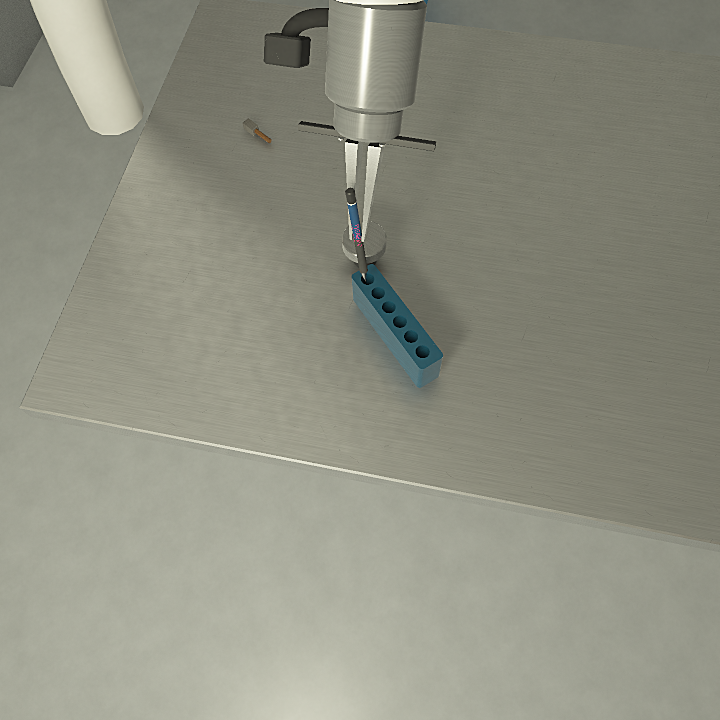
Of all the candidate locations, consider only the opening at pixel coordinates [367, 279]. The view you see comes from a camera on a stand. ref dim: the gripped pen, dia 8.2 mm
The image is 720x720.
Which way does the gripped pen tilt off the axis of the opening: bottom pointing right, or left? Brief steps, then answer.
Bottom at [365, 280]
50 mm back along its center line: [359, 248]
If it were straight, that would be at [364, 252]
The difference has a component of 4.5 px left
At about 1.07 px/mm, that's 4.5 / 1.07 = 4.2 mm
Its upper end leans asin(4.2 / 50) = 5° that way, so its bottom points right
Answer: Right

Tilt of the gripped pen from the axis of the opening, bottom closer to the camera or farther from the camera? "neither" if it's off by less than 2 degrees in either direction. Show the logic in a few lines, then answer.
Bottom at [365, 280]
50 mm back along its center line: [359, 248]
If it were straight, that would be at [364, 252]
The difference has a component of 4.8 px farther from the camera
At about 0.9 px/mm, that's 4.8 / 0.9 = 5.3 mm
Its upper end leans asin(5.3 / 50) = 6° that way, so its bottom points closer to the camera
Answer: Closer

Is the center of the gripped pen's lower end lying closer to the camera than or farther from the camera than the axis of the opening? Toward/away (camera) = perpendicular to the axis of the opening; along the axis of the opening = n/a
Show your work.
Bottom at [365, 280], opening at [367, 279]
Gap along the axis ≈ 11.2 mm
Pushed straight in, it lands at [365, 286]
Its miss has a component of 7.7 px closer to the camera
Scale that way ≈ 0.85 px/mm
Offset = 7.7 / 0.85 = 9.1 mm
Answer: Closer
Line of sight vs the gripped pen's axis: 38 degrees
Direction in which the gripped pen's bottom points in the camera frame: [0.11, 0.51, 0.85]
